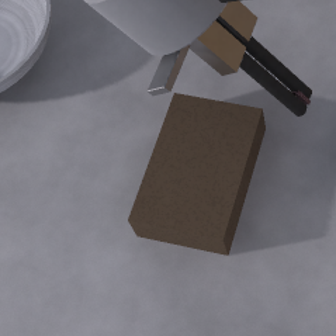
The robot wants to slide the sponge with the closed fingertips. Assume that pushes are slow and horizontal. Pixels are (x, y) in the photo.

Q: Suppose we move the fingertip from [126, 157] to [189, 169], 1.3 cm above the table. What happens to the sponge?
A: It slides along with almost no turn.
